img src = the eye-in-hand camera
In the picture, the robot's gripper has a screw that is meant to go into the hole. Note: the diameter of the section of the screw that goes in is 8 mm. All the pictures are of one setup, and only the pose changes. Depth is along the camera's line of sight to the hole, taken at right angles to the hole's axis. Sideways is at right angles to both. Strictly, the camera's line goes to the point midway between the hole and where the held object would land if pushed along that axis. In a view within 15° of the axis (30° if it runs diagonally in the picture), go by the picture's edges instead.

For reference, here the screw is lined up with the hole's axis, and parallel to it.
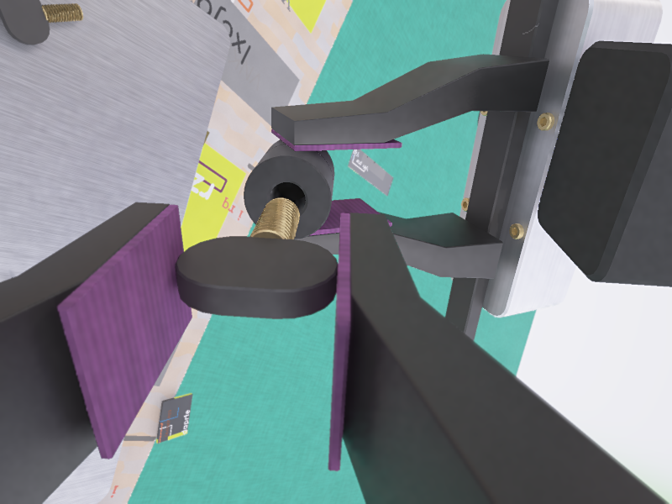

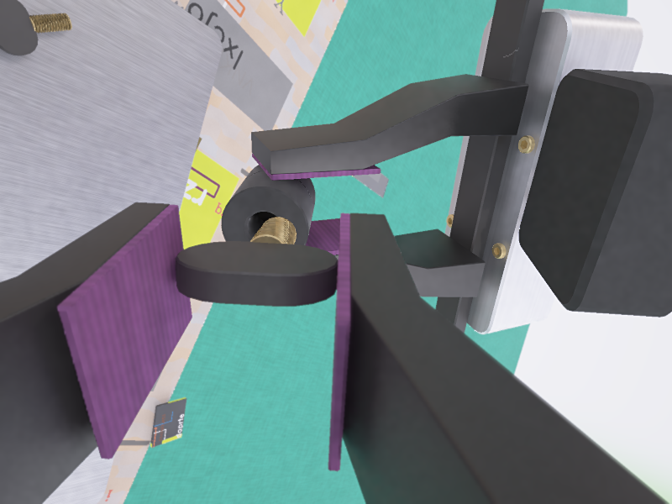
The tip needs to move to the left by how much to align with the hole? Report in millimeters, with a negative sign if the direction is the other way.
+3.3
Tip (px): (278, 234)
